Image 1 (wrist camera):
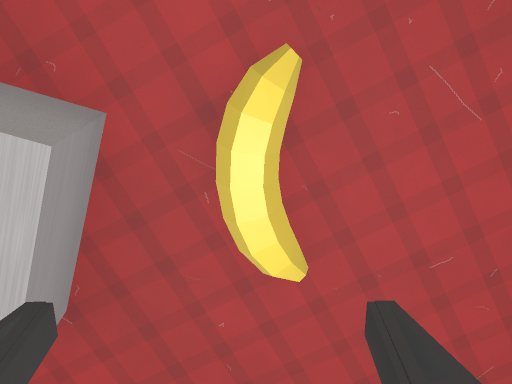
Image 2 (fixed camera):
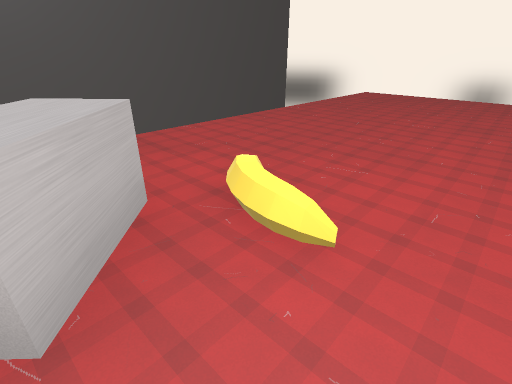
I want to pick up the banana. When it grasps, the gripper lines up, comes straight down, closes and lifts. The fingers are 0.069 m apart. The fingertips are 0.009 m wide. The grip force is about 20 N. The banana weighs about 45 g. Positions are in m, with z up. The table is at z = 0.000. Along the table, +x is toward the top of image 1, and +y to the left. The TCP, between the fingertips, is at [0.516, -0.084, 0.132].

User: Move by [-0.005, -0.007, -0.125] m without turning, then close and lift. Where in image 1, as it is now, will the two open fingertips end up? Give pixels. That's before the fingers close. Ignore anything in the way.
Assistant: [174, 175] and [322, 174]

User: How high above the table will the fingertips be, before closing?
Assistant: 0.007 m

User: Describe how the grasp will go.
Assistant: It's held firmly, and lifts cleanly.

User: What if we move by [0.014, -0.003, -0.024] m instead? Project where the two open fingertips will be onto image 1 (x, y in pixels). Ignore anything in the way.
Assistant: [94, 219] and [360, 219]

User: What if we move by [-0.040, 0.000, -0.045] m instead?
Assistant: [122, 345] and [328, 344]

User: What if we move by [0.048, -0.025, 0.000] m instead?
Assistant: [152, 102] and [511, 101]

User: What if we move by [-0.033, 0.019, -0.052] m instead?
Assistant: [70, 314] and [270, 313]

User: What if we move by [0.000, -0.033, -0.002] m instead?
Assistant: [203, 313] and [506, 312]
